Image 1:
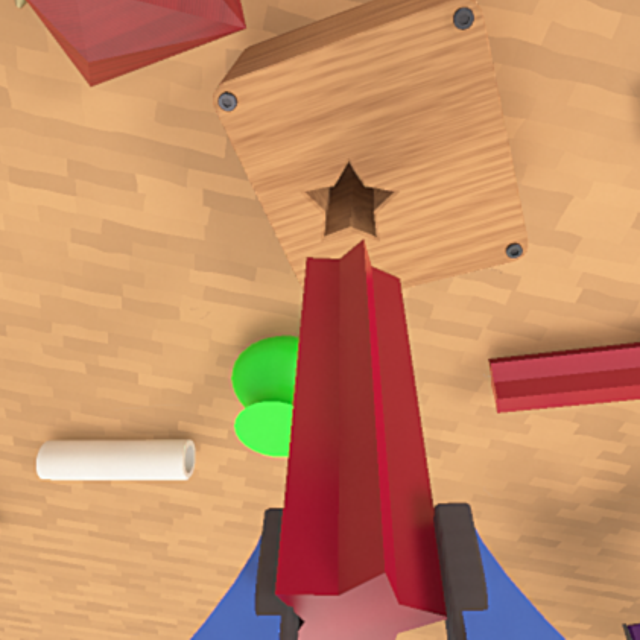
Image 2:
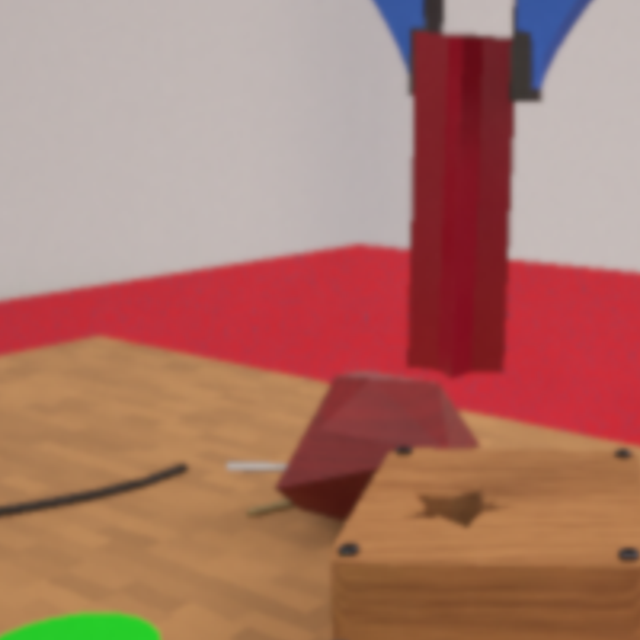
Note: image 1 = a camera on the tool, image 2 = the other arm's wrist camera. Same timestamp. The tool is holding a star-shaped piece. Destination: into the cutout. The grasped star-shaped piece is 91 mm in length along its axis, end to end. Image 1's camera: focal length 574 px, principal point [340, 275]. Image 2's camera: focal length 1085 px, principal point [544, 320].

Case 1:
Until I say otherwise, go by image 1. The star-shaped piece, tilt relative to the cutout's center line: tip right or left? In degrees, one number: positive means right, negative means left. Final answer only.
-3
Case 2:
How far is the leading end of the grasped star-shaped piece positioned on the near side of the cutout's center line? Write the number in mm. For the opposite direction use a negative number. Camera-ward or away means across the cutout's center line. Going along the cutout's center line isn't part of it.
-0.5
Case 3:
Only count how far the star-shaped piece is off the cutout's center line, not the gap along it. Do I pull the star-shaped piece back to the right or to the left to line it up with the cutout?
left
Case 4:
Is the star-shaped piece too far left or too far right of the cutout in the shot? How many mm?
Right, 1.8 mm
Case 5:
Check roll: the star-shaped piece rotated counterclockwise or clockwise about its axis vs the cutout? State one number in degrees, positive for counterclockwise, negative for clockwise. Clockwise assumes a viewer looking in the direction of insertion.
-17
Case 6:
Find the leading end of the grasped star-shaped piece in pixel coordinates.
[349, 280]
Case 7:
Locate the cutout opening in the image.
[349, 205]
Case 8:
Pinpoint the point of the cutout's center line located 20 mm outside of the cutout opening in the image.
[346, 236]
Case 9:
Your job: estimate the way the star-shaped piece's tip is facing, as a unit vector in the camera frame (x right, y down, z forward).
[0.00, -0.57, 0.82]
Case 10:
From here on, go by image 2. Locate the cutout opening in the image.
[455, 505]
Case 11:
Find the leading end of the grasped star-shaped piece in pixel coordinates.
[457, 366]
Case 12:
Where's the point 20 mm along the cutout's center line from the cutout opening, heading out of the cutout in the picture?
[454, 440]
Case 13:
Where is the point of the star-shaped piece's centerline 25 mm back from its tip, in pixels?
[460, 279]
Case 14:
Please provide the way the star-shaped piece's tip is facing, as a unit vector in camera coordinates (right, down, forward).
[-0.05, 0.98, 0.21]
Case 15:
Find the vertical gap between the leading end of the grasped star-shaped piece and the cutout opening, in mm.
42.3 mm
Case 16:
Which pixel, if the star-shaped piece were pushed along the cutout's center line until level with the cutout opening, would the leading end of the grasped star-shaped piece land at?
[460, 506]
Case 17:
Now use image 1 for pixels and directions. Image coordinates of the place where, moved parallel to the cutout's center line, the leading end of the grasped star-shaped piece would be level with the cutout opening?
[354, 207]
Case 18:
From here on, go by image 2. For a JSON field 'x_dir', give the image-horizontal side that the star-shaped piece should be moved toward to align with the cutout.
left
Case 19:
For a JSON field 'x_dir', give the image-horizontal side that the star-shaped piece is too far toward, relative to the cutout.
right
